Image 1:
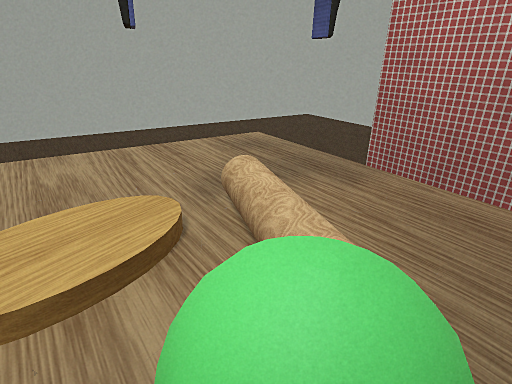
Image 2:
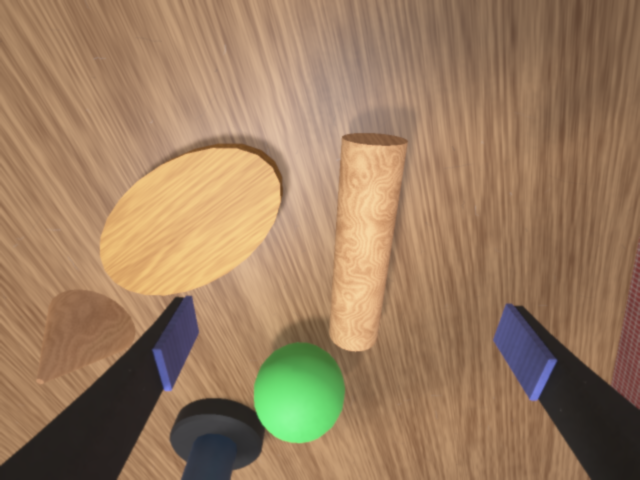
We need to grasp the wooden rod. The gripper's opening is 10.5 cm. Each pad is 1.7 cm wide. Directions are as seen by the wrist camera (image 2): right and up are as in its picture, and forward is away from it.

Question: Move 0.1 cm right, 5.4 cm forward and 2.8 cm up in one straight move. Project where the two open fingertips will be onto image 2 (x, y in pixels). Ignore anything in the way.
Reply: [237, 235] and [443, 240]

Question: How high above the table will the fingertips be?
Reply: 5.9 cm

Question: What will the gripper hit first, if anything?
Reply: Nothing
